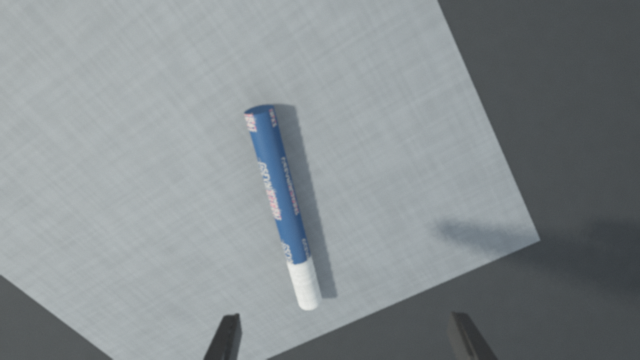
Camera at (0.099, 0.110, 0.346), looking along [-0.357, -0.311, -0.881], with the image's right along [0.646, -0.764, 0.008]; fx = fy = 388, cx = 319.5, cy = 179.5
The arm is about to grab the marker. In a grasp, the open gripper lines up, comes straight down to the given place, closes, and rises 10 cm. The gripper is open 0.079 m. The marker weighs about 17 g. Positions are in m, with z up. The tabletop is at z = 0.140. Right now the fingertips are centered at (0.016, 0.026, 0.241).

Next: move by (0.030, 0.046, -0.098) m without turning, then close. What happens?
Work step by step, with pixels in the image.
Open fingertips: (233, 108) and (380, 107)
Their height above the table: 0.003 m
Way in: clear.
The fingers overlap it by 0.013 m from their tips.
Width at the pads: 0.015 m
Once gripped, the pads press on it head-on.
Weight: about 17 g
Center of mass: (288, 218), 0.068 m horizontally from the middle of where it's gripped
The pads can hold that.
Answer: It's held firmly, and lifts cleanly.

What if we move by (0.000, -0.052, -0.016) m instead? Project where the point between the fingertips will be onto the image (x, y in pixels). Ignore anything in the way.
(425, 344)

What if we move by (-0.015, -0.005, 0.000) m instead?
(329, 349)

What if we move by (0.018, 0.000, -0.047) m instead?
(363, 222)
